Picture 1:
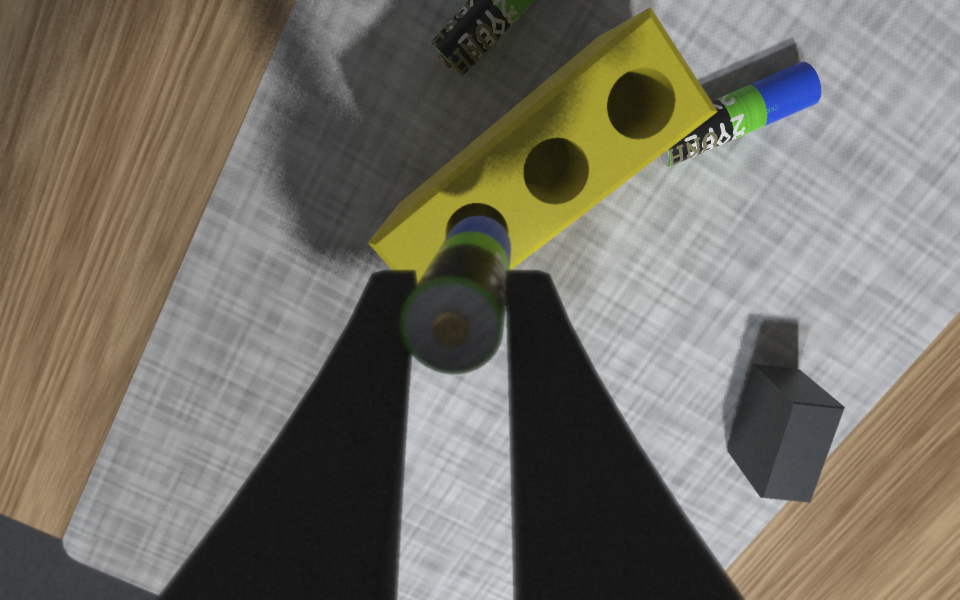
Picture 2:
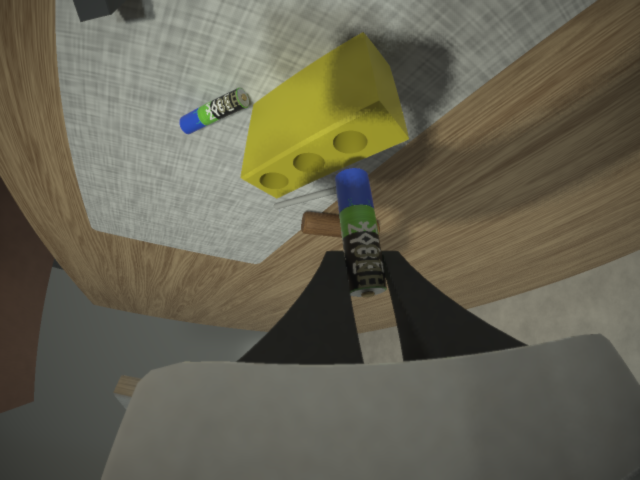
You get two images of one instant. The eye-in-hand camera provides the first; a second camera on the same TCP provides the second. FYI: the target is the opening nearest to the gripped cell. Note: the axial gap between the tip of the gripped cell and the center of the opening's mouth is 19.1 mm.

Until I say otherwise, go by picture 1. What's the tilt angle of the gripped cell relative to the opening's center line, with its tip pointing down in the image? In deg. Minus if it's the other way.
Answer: 1

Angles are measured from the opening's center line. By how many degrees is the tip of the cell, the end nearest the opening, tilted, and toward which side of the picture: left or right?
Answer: 4° to the right

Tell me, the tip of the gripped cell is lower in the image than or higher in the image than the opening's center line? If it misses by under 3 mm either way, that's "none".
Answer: none

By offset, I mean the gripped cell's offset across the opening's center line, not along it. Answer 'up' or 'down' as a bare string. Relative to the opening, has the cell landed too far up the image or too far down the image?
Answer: up
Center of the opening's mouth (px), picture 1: (476, 234)
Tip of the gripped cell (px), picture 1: (478, 247)
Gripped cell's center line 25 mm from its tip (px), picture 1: (468, 278)
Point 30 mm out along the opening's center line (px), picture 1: (476, 266)
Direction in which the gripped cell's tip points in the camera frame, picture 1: [0.07, -0.31, 0.95]
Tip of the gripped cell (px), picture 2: (351, 177)
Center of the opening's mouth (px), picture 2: (350, 142)
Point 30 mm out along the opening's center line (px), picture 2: (354, 197)
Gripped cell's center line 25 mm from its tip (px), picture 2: (359, 230)
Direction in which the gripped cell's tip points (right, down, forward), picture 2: [-0.07, -0.92, 0.39]
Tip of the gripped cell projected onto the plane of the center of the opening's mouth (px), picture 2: (348, 144)
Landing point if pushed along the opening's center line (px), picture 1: (478, 229)

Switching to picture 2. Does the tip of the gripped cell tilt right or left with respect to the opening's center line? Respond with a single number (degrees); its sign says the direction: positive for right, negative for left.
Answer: -4
